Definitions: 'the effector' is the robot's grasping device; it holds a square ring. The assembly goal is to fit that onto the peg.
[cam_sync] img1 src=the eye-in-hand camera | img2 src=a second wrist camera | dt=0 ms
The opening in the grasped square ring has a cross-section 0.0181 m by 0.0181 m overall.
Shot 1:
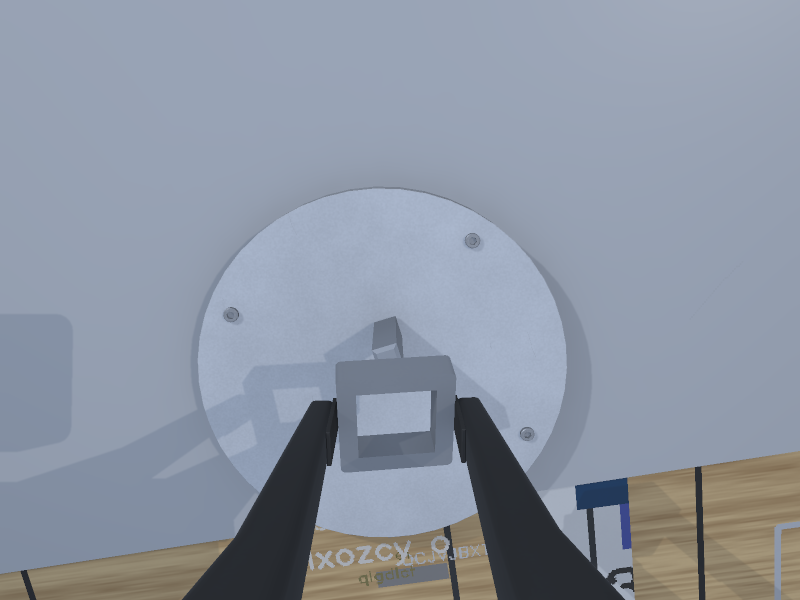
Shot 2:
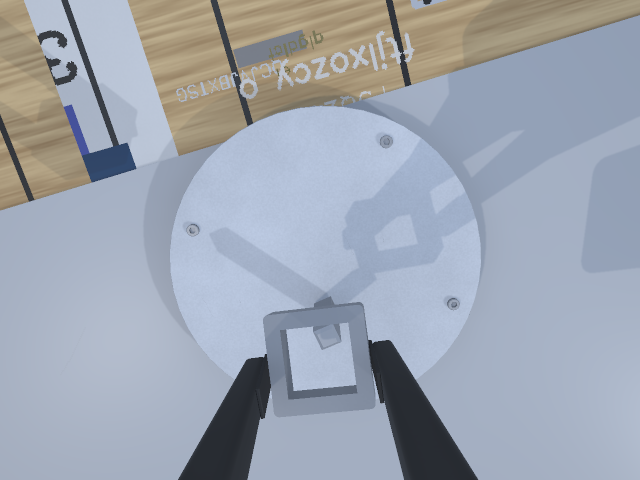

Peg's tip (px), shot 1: (387, 359)
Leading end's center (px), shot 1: (393, 404)
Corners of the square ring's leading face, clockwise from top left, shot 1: (334, 361), (450, 354), (446, 442), (340, 450)
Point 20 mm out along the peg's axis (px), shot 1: (387, 387)
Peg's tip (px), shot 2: (327, 338)
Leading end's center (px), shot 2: (321, 354)
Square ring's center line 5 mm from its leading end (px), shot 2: (319, 359)
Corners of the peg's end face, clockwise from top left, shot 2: (317, 334), (331, 328), (337, 341), (323, 347)
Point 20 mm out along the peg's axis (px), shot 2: (328, 367)
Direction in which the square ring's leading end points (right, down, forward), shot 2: [0.12, 0.04, 0.99]
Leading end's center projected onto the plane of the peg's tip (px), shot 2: (321, 326)
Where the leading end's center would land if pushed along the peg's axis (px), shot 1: (393, 374)

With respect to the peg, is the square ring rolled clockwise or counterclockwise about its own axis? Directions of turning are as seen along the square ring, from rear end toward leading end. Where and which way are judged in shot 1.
Clockwise

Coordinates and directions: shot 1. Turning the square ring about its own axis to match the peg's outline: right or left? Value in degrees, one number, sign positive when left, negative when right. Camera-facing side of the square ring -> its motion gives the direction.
16

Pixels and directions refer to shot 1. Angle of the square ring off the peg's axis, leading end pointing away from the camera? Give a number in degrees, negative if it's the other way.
-14

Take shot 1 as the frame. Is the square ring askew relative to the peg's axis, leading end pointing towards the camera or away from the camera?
Towards

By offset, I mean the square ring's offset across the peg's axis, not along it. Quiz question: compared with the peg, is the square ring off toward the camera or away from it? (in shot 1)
Away from it

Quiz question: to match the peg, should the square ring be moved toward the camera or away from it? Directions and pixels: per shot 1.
Toward it

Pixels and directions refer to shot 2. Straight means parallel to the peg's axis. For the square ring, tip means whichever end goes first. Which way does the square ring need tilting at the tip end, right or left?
Left

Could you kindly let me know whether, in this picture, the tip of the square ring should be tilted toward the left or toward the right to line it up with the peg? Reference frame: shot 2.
The tip should be tilted toward the left.
